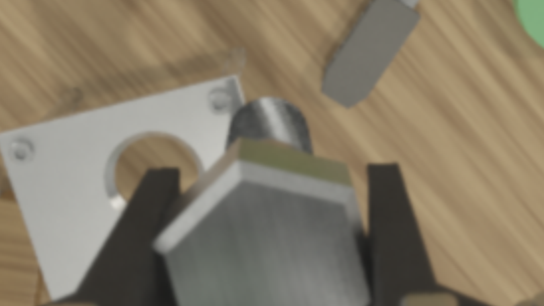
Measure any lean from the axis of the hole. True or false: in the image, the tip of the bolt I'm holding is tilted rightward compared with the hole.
False

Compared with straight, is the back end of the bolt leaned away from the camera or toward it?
Toward the camera

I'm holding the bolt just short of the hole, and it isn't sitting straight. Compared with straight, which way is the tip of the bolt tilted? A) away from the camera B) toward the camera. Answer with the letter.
A

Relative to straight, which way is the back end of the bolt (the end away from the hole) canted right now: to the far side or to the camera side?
Camera side

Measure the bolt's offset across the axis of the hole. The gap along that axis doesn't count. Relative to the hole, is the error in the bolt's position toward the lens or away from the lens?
Toward the lens

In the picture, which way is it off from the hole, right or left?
right

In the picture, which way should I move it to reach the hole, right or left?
left

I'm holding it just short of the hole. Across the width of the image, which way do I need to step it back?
To the left.
